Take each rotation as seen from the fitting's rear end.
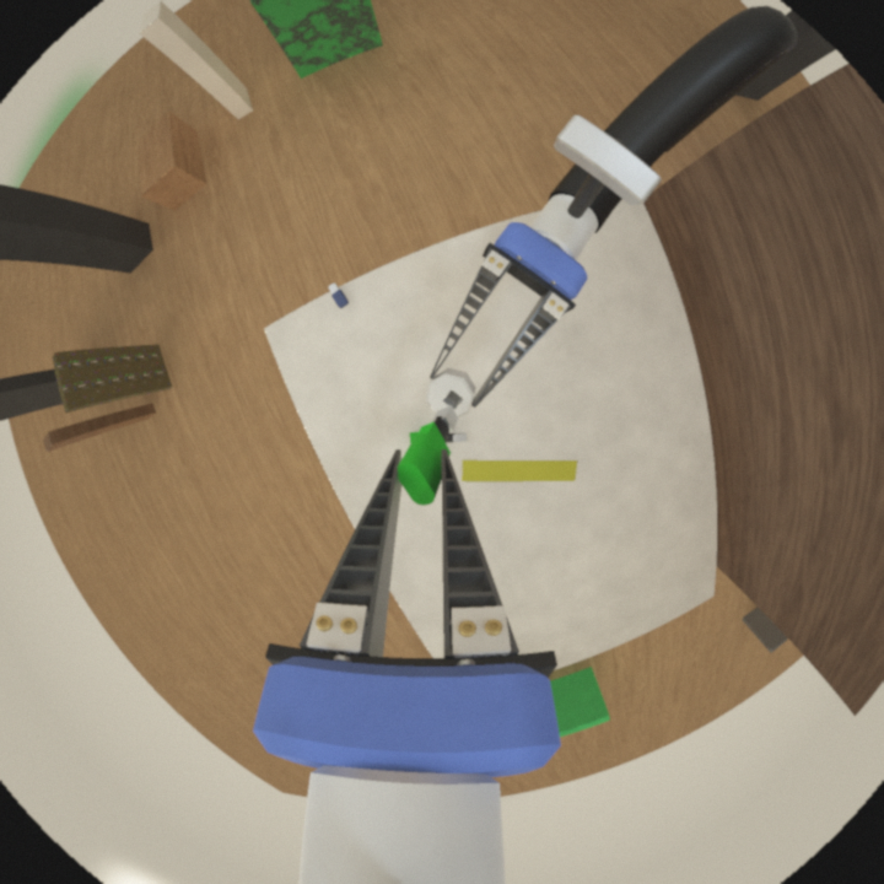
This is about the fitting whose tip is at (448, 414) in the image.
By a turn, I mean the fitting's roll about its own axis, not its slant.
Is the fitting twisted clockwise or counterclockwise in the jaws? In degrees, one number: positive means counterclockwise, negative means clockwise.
28

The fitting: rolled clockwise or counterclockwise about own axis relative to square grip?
counterclockwise
